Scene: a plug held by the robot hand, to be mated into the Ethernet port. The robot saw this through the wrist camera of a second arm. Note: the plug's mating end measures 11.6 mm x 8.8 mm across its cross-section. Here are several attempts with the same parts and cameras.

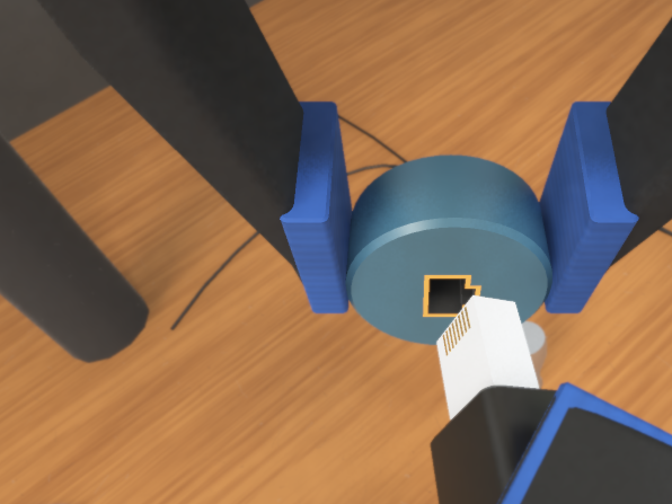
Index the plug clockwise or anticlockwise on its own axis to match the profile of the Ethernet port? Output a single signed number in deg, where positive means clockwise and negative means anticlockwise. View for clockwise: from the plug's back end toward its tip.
-22.6
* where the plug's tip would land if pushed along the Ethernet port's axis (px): (465, 206)

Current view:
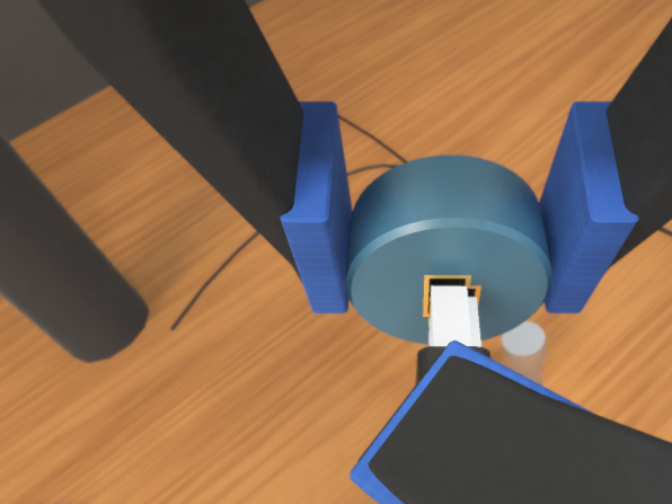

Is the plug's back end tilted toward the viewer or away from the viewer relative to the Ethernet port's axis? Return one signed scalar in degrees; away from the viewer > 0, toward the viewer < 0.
-0.8

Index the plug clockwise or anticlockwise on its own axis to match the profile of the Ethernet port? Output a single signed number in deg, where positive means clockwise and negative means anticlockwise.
-1.2
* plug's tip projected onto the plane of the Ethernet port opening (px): (446, 291)

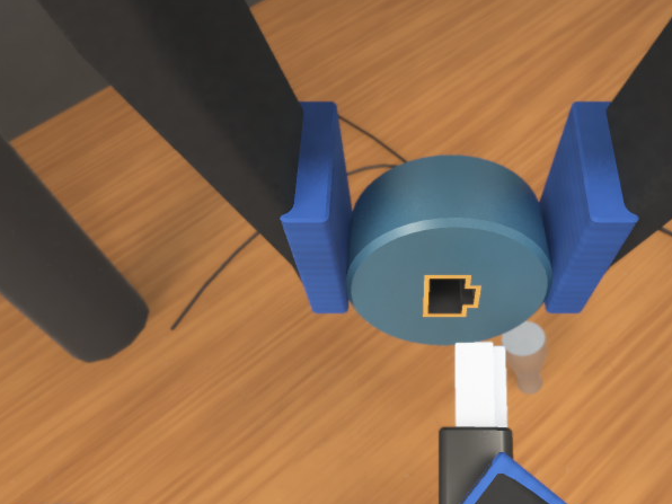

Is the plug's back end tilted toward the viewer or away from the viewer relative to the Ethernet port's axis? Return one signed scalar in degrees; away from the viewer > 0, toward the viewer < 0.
19.2

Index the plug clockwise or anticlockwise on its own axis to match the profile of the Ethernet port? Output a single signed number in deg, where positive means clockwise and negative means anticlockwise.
7.1
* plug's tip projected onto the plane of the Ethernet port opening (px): (470, 296)

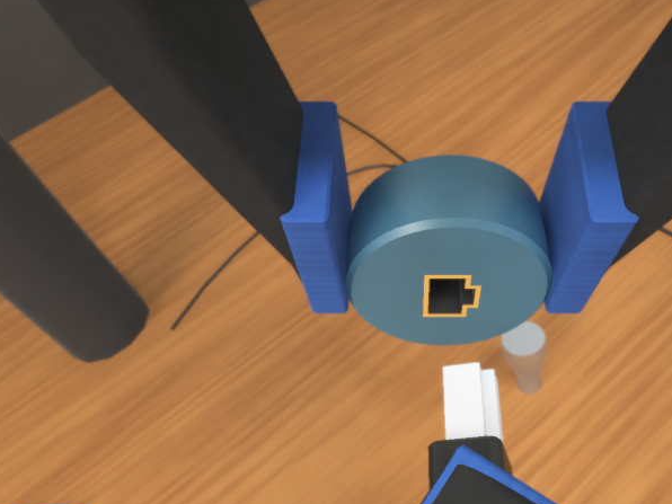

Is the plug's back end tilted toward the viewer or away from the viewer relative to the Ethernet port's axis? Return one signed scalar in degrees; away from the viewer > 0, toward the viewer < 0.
2.0

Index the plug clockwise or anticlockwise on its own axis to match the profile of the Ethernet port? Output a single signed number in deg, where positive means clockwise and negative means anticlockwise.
14.9
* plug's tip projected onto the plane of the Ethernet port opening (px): (462, 309)

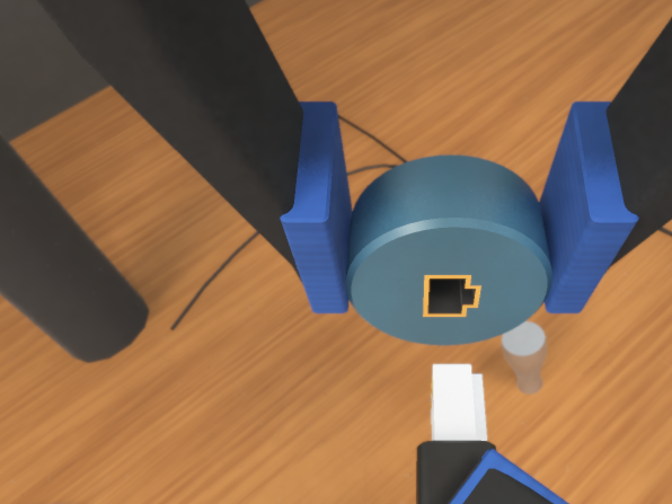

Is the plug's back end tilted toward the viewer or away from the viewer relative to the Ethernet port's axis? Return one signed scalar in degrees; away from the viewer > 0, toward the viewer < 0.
0.0

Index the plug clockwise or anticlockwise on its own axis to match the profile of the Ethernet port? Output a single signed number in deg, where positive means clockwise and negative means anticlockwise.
0.0
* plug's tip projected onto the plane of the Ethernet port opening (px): (446, 296)

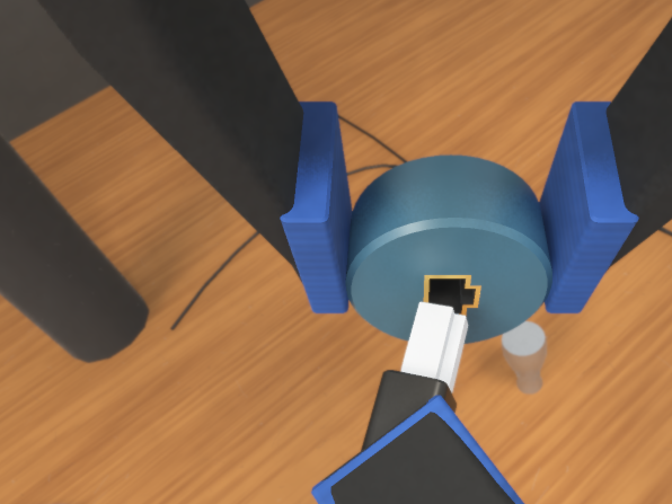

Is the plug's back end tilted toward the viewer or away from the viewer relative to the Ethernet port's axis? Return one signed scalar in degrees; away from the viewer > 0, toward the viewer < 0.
13.9

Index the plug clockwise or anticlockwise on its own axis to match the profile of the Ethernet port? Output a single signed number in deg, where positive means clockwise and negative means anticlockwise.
9.3
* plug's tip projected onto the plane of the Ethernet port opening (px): (440, 303)

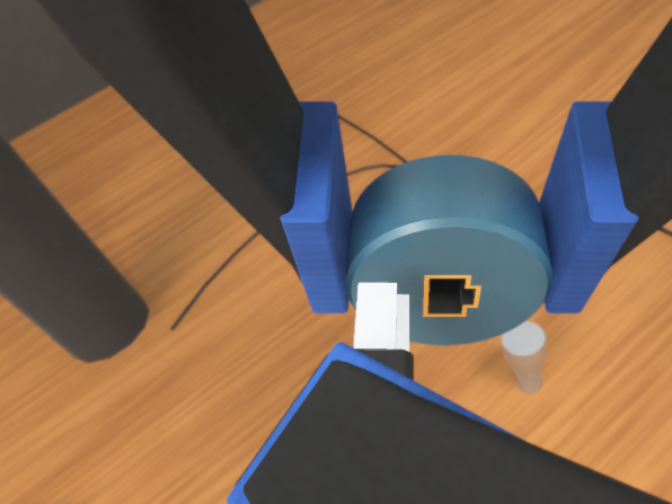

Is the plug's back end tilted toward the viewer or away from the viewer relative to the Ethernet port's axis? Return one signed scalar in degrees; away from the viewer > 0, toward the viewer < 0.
-0.4

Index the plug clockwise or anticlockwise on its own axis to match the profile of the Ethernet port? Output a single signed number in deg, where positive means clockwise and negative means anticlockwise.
-0.2
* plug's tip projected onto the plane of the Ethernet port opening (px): (380, 269)

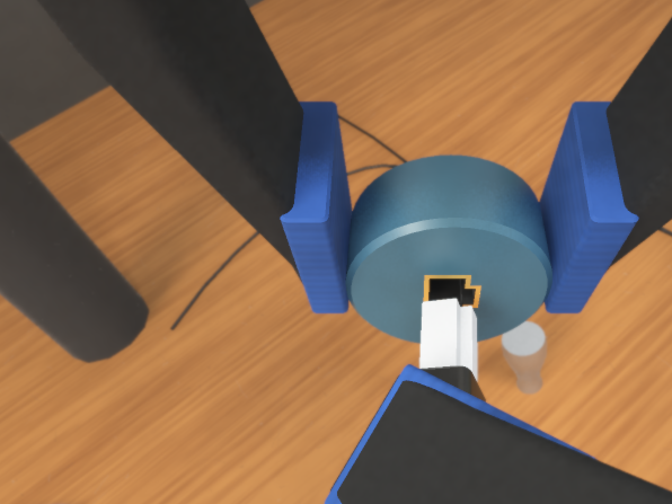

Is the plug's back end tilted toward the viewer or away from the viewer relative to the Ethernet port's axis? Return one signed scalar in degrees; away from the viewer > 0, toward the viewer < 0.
5.2

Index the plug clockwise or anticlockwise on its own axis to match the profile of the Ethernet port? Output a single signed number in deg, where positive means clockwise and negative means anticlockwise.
16.5
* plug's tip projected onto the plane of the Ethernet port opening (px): (445, 296)
